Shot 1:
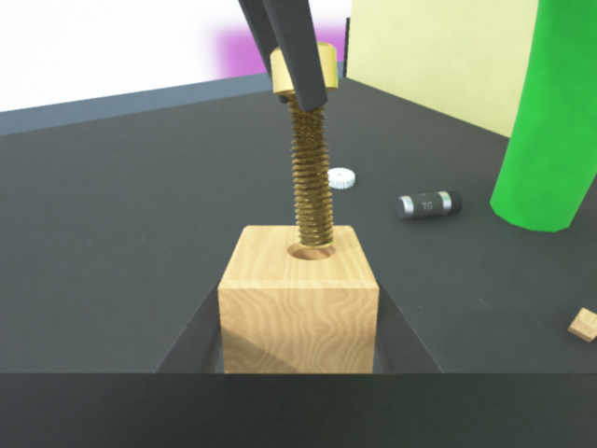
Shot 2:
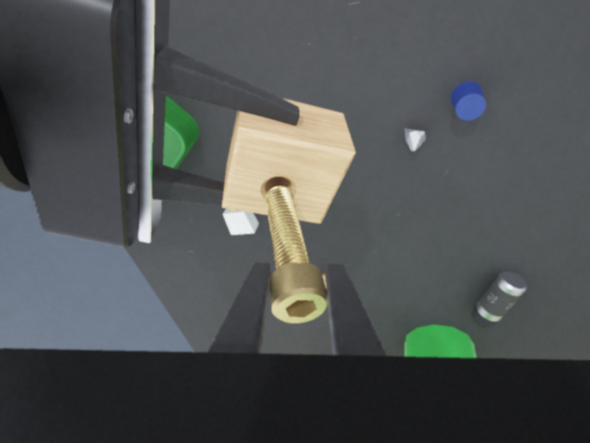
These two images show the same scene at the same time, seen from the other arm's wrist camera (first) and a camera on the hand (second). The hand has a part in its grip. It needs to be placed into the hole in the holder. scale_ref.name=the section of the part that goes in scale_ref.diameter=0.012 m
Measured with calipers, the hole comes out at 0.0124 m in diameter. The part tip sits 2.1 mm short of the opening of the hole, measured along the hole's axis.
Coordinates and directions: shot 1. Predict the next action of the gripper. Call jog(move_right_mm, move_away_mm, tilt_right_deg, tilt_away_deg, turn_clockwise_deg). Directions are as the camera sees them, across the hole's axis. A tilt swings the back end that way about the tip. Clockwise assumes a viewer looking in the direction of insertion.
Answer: jog(-1.5, -0.6, 5, -4, 0)
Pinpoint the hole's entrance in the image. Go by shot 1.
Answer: (311, 250)
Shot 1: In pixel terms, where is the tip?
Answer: (316, 243)
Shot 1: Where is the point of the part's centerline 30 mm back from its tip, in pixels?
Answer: (309, 148)
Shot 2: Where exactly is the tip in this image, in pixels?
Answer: (279, 196)
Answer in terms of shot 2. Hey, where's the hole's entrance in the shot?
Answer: (278, 190)
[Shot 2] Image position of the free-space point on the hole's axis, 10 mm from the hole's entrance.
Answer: (279, 206)
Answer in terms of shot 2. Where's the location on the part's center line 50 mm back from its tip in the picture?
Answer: (297, 289)
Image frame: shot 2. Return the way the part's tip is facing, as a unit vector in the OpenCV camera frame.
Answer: [-0.16, -0.67, 0.73]
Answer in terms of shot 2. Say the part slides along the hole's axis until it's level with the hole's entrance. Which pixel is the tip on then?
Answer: (278, 193)
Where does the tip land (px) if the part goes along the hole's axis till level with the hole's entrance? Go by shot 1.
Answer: (316, 249)
